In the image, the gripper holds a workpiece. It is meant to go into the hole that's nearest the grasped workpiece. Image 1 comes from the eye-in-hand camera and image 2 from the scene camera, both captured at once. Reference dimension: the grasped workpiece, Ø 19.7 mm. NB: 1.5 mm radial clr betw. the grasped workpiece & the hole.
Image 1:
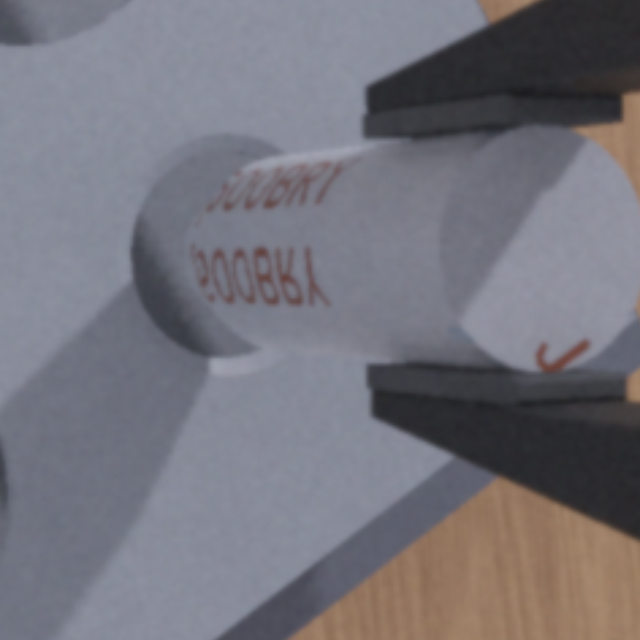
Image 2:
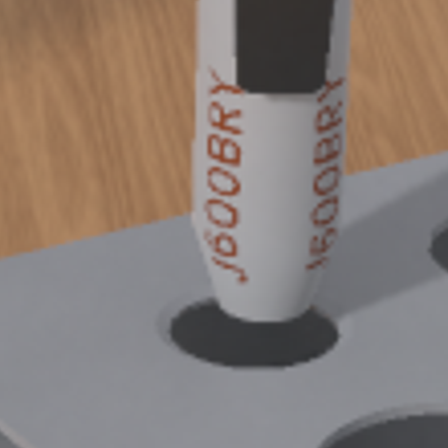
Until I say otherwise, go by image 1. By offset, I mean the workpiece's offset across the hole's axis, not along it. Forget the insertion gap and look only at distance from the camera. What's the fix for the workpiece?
Move it away from the camera.
